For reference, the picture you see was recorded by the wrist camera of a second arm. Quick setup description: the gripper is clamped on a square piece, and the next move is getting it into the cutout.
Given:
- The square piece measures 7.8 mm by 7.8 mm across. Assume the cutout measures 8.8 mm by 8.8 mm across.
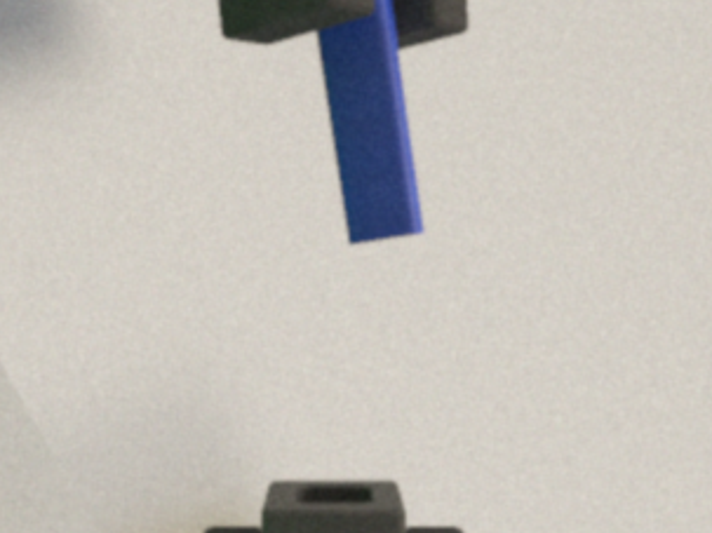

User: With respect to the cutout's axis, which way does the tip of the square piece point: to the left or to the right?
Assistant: right

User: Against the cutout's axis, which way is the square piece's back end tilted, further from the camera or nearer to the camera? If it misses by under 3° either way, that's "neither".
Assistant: neither

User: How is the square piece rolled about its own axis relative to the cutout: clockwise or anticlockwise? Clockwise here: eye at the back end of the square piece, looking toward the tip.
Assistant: clockwise

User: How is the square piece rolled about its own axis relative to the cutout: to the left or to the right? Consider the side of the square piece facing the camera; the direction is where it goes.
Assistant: left
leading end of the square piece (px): [387, 239]
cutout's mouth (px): [333, 493]
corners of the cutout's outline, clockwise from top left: [296, 485], [371, 485], [374, 503], [293, 503]
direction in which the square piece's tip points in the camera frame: [0.16, 0.98, 0.15]
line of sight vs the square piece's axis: 89.9°
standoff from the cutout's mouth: 28.6 mm
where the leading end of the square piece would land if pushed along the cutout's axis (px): [385, 494]
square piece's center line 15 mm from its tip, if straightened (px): [388, 98]
